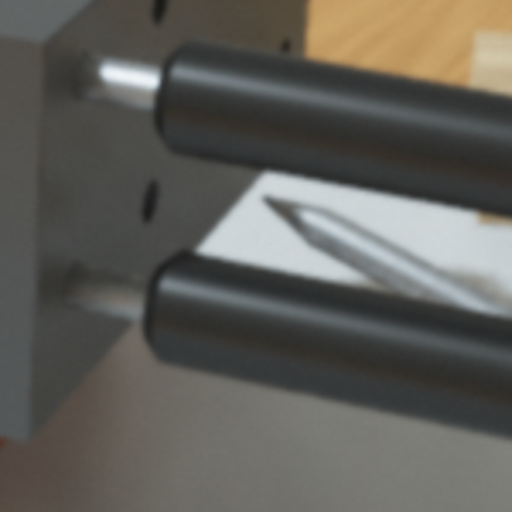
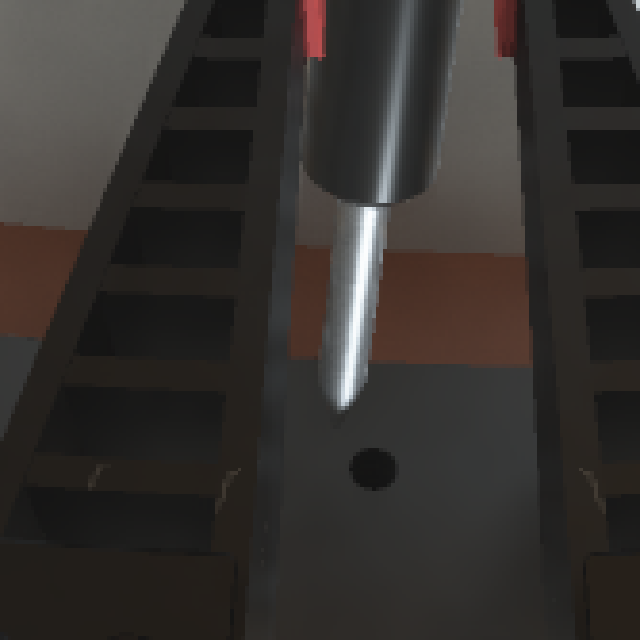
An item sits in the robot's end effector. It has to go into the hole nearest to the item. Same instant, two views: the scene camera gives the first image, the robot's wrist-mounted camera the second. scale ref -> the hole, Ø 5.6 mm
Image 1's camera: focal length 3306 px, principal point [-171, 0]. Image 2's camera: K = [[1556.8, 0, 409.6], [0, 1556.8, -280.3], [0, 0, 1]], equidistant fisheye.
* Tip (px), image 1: [262, 196]
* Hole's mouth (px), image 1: [150, 201]
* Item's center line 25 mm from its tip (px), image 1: [446, 295]
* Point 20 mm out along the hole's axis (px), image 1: [307, 233]
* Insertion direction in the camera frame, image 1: [-0.90, -0.17, 0.40]
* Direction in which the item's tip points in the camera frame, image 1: [-0.84, -0.45, 0.31]
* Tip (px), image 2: [335, 426]
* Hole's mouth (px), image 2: [373, 468]
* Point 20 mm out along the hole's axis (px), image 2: [382, 386]
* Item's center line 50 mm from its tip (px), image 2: [384, 43]
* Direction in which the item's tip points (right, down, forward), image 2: [-0.11, 0.94, 0.31]
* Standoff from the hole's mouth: 12.6 mm
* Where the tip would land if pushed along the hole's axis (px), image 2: [332, 476]
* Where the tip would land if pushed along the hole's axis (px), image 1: [164, 177]
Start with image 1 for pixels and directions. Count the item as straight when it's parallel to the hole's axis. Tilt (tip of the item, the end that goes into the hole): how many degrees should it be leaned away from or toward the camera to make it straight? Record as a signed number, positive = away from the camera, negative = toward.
5°
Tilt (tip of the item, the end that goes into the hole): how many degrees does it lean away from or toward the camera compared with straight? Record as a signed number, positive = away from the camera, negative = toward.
-5°
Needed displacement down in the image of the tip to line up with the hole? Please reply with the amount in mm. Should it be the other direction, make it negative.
3.2
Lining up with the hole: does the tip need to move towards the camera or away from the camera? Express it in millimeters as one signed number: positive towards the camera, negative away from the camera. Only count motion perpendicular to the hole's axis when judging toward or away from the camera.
3.7
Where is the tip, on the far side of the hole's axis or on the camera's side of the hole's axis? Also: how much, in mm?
Far side, 3.7 mm
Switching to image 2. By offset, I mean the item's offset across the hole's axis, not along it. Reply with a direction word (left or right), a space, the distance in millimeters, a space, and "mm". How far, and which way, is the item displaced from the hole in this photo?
left 4.7 mm
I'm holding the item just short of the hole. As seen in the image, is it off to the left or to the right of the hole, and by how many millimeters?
To the left, 4.7 mm
